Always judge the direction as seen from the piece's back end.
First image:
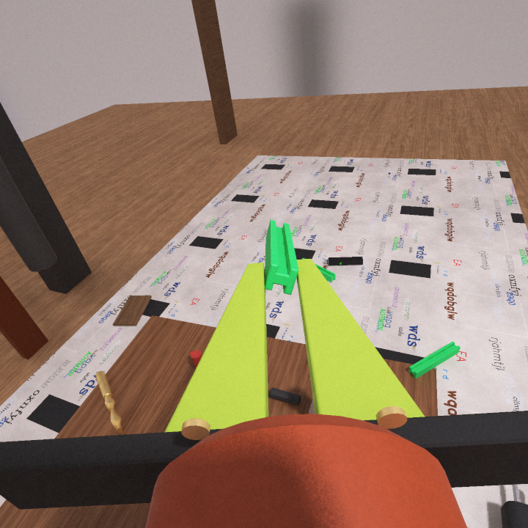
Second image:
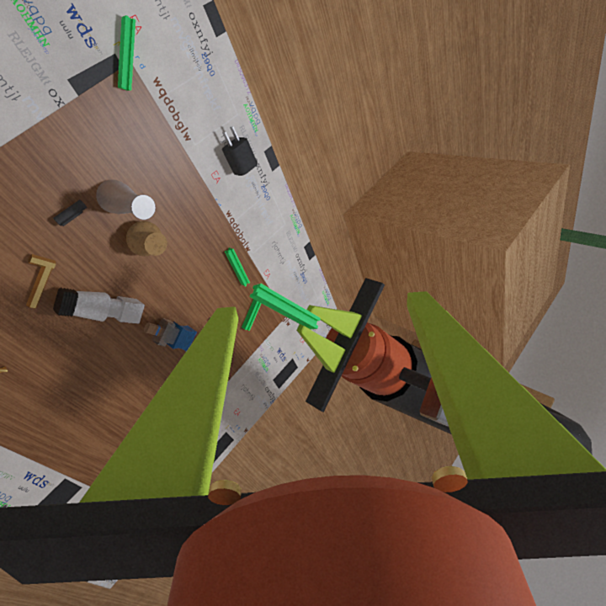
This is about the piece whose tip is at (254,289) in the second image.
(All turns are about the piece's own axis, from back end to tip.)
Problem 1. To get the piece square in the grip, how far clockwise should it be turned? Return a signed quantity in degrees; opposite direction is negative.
-19
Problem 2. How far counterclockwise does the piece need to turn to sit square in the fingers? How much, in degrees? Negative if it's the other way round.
19
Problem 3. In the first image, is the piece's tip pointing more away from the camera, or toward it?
away
